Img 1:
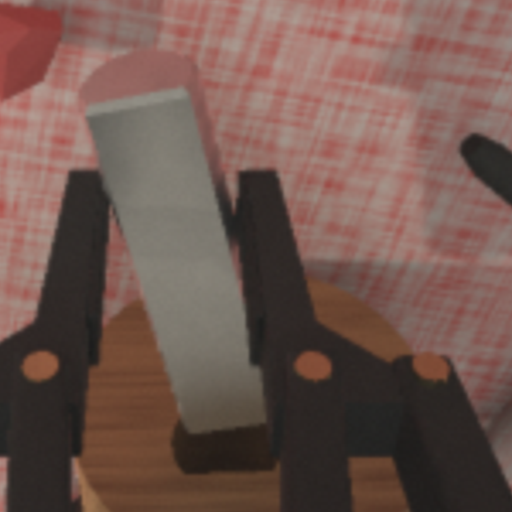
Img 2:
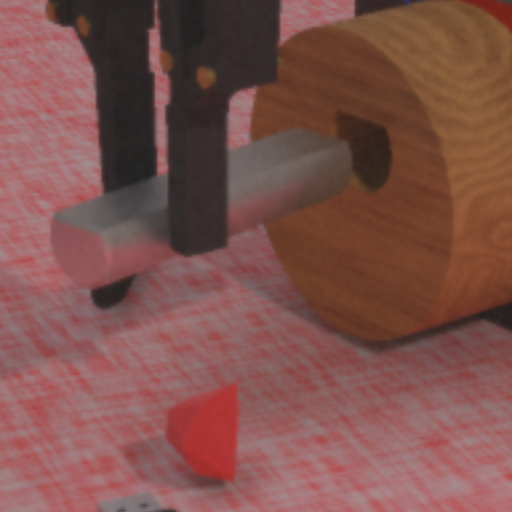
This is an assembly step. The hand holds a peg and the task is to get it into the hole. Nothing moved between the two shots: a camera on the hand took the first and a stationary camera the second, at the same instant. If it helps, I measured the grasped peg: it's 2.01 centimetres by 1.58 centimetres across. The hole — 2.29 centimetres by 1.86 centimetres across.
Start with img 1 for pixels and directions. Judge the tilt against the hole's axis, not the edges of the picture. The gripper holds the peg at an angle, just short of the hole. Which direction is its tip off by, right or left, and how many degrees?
Right, 10 degrees

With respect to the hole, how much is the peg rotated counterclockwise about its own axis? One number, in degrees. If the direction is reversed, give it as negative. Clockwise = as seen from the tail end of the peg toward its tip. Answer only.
0

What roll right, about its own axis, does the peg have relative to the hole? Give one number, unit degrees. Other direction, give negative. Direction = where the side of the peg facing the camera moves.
0

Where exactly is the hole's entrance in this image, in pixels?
(226, 441)

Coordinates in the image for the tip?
(230, 407)

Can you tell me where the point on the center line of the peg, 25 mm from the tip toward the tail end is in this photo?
(206, 322)

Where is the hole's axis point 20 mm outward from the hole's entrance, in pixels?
(224, 376)

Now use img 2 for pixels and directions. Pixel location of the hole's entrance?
(360, 146)

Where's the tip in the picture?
(324, 155)

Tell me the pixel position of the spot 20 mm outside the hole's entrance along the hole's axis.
(294, 164)

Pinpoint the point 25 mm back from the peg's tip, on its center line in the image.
(251, 182)

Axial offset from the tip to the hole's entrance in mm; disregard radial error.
10 mm

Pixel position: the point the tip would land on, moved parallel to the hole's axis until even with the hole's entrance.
(357, 146)

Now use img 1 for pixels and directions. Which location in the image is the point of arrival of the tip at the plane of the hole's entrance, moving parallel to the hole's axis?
(231, 439)

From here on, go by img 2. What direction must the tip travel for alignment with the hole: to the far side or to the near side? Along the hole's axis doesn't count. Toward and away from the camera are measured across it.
near side
